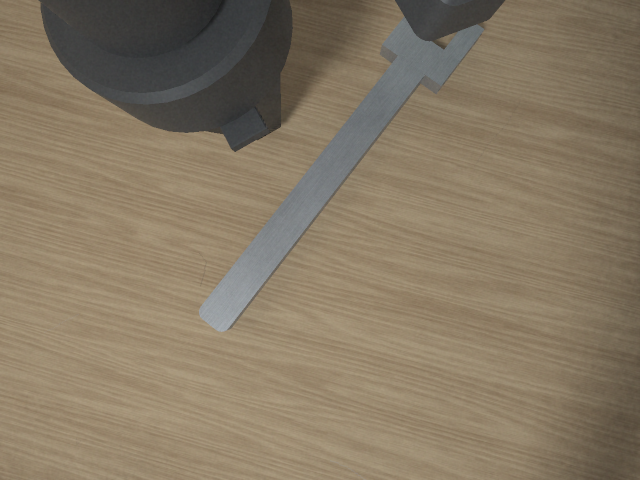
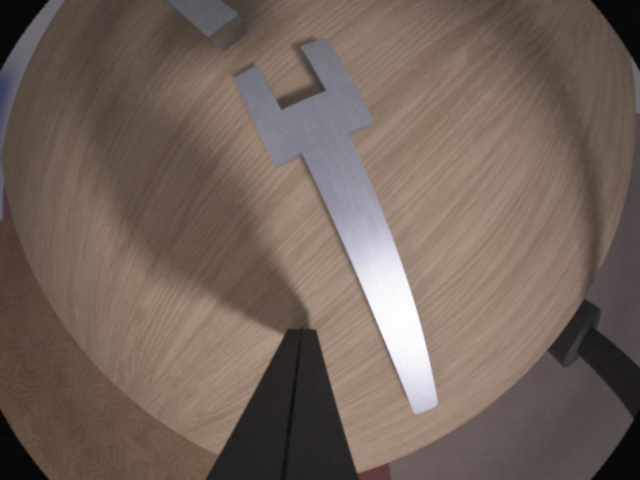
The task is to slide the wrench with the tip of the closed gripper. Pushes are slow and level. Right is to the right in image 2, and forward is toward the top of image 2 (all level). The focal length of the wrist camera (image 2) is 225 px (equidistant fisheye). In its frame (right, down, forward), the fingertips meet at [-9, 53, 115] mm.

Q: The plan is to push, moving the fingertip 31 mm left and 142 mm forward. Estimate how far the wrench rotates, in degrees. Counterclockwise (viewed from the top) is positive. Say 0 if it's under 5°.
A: 0
